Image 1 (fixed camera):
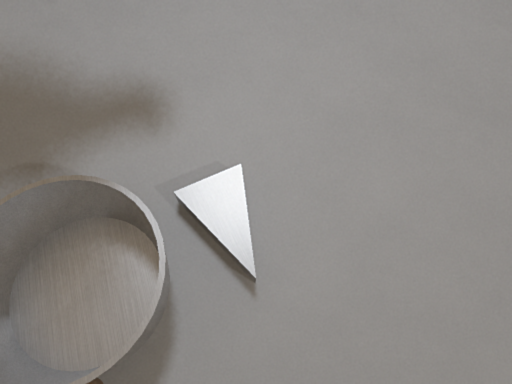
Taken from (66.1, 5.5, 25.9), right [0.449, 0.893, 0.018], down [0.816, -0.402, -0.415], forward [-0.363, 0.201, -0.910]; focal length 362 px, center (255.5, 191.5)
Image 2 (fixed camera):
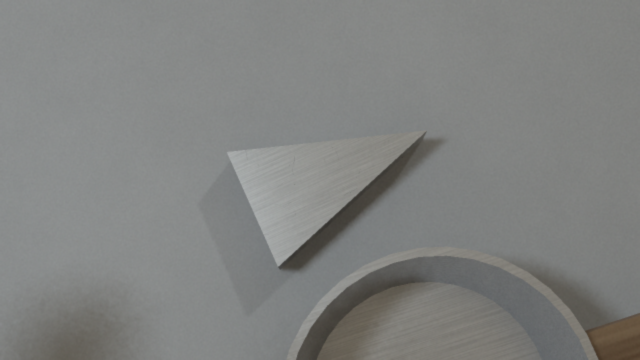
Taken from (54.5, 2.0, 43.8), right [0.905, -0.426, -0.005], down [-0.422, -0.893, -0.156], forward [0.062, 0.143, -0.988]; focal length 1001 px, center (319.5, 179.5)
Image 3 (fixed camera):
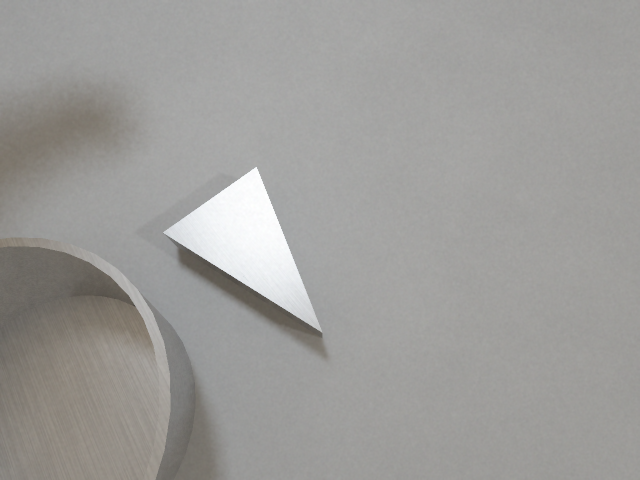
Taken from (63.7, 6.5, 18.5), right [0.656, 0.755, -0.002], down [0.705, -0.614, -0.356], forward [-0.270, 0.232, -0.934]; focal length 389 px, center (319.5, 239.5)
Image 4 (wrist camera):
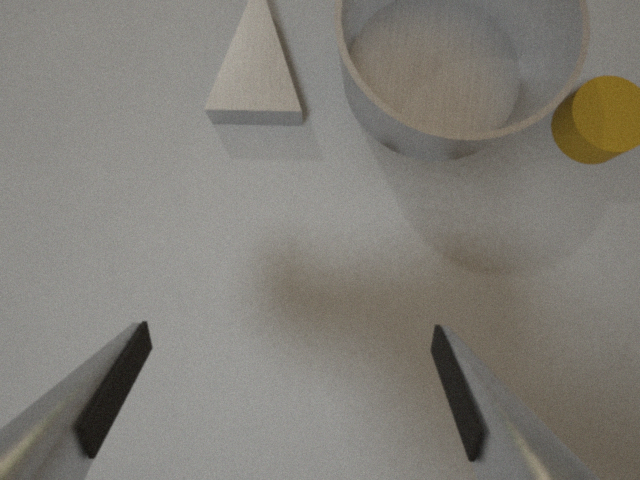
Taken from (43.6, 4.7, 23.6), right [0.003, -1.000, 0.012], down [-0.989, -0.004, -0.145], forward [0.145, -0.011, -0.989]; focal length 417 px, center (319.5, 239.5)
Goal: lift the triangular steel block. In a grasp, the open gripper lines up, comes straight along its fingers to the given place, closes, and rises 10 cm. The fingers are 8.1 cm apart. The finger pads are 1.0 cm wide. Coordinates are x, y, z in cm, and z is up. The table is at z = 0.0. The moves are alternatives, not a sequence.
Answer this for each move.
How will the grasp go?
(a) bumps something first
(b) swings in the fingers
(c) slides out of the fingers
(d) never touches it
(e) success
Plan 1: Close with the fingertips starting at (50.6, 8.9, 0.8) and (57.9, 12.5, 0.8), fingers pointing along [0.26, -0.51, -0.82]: c
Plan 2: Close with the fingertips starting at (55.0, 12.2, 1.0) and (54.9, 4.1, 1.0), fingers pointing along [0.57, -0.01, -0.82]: e
